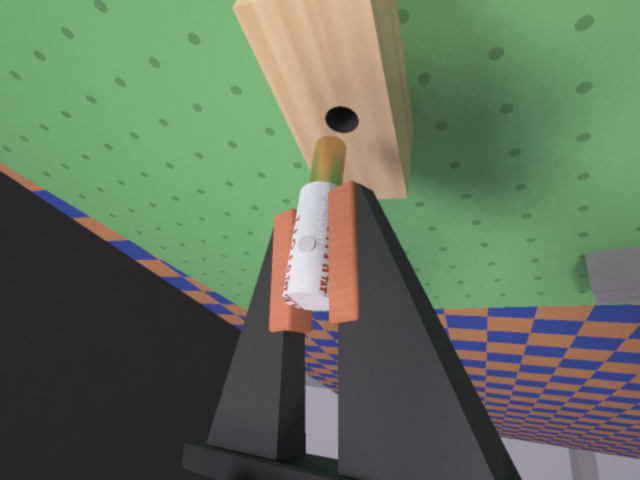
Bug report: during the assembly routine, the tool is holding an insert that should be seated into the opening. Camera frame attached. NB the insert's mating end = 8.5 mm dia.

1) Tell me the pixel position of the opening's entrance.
[341, 120]
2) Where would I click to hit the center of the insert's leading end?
[330, 146]
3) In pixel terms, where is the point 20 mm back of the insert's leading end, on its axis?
[321, 210]
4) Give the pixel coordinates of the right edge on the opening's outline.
[357, 123]
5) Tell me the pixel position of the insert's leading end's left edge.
[315, 144]
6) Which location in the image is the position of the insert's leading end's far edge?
[328, 156]
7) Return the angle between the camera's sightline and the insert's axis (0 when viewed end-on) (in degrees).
48
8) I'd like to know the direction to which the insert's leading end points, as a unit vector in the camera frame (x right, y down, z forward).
[0.12, -0.88, 0.46]
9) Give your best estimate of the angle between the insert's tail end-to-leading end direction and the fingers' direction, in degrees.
10
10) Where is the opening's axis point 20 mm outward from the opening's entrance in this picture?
[329, 174]
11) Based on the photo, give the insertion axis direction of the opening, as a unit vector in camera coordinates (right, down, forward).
[0.18, -0.85, 0.50]
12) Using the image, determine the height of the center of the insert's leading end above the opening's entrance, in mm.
11
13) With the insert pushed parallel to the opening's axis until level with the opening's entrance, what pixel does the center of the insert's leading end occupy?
[337, 117]
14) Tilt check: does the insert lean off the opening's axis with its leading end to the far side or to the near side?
Near side
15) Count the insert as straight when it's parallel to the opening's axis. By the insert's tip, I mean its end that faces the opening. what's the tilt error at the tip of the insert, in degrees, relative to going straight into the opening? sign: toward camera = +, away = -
+2°
